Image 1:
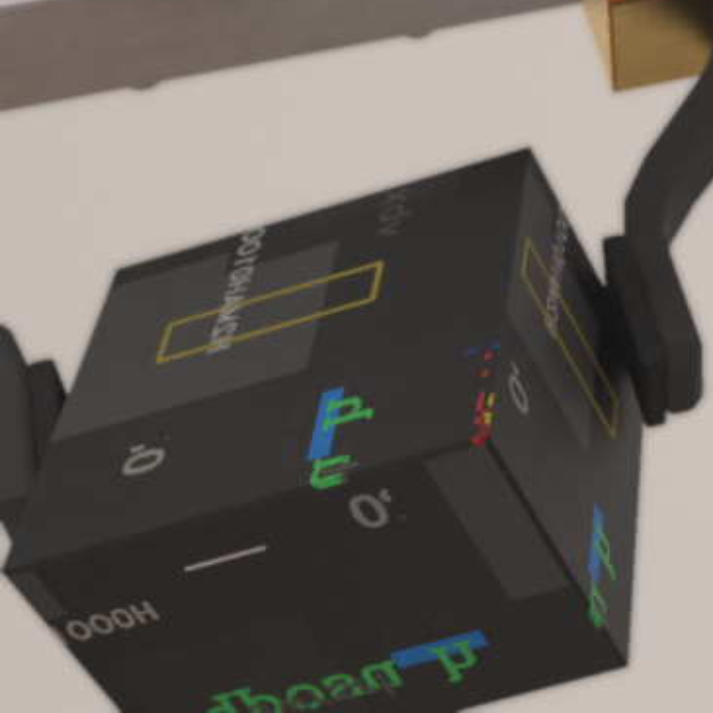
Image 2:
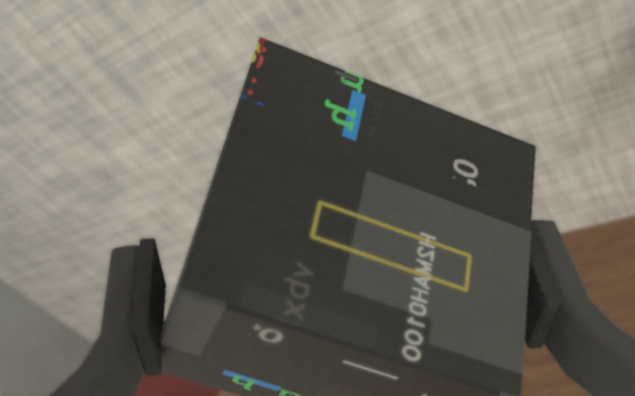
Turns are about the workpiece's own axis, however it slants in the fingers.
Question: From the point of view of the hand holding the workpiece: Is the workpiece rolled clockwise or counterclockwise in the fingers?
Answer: Clockwise

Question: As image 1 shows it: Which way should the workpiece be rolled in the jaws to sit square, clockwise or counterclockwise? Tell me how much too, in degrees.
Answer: Clockwise, 17°
